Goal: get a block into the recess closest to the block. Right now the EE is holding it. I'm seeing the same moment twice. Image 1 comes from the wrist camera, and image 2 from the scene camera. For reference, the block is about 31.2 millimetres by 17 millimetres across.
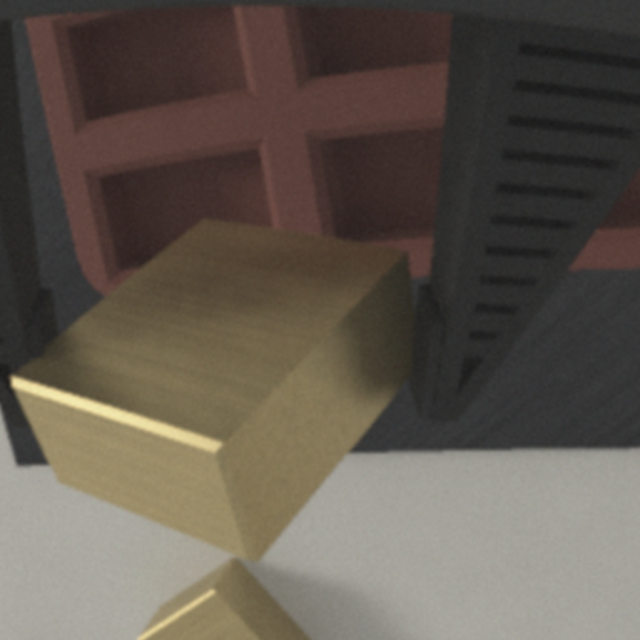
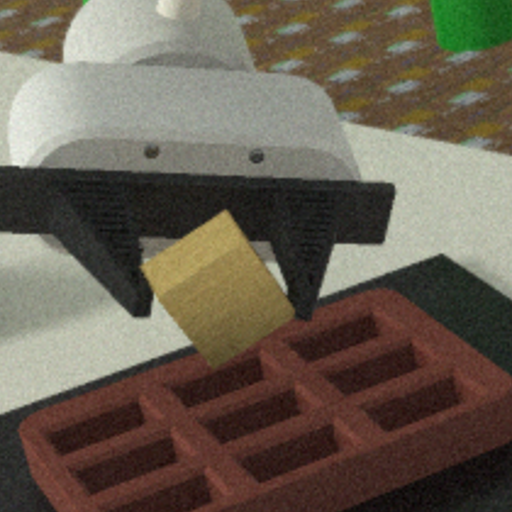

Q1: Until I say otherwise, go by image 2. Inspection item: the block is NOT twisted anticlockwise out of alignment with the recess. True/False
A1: True
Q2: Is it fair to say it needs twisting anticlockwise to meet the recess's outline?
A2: Yes
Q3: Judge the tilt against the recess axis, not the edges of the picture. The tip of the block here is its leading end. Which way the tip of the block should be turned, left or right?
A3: It should be turned to the left.
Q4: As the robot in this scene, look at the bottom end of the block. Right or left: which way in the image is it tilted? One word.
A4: right
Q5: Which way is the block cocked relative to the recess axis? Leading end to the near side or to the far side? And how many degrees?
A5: 22.8° to the far side
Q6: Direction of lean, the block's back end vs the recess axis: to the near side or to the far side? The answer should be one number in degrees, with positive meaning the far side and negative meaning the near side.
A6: -22.8
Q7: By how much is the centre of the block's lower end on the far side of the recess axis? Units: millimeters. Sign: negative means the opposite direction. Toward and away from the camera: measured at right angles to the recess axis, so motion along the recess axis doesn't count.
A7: -8.6
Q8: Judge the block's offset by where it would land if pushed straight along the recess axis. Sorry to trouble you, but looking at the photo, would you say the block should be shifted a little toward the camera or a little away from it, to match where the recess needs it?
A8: away
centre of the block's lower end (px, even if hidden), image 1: (312, 285)
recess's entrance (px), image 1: (417, 185)
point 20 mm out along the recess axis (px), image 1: (403, 200)
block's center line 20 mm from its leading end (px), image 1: (224, 370)
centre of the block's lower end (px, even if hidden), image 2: (246, 326)
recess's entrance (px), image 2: (296, 448)
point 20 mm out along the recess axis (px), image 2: (284, 395)
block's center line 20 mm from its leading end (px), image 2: (219, 289)
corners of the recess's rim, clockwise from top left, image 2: (236, 455), (331, 418), (356, 441), (259, 480)
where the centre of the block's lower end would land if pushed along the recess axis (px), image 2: (279, 465)
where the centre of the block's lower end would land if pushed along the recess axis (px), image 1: (375, 222)
